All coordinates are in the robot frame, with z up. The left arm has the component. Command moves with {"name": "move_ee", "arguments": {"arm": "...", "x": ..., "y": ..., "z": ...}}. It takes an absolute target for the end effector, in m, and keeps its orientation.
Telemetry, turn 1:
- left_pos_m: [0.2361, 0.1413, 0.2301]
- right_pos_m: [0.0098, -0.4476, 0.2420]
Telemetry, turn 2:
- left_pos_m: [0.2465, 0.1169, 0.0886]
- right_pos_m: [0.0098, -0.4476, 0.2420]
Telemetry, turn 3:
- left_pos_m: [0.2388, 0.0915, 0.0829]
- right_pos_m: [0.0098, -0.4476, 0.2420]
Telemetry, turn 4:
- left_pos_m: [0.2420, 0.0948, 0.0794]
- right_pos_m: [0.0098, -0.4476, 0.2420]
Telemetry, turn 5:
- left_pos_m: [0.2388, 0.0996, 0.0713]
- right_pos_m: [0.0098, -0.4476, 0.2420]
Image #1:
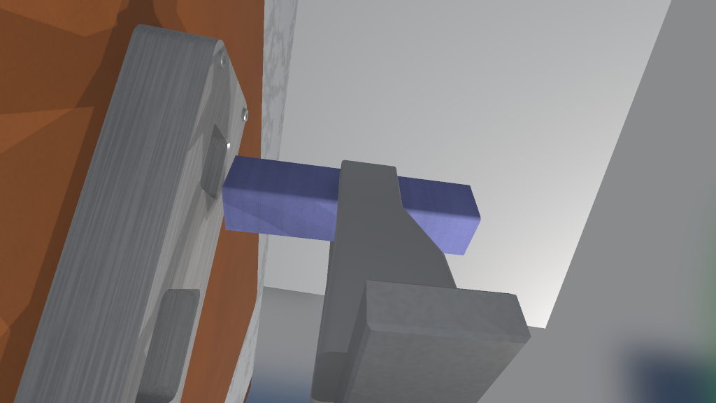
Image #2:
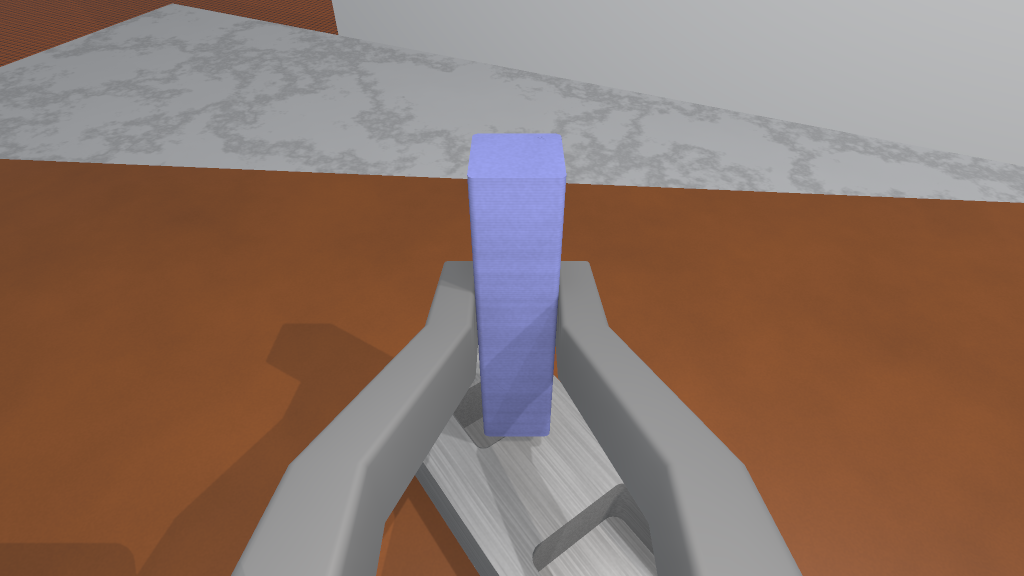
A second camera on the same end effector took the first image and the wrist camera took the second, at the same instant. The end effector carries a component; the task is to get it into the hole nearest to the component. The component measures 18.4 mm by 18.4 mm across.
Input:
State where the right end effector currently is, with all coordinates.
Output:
[0.0098, -0.4476, 0.2420]

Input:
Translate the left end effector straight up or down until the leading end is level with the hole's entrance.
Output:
{"name": "move_ee", "arguments": {"arm": "left", "x": 0.2388, "y": 0.0996, "z": 0.0656}}
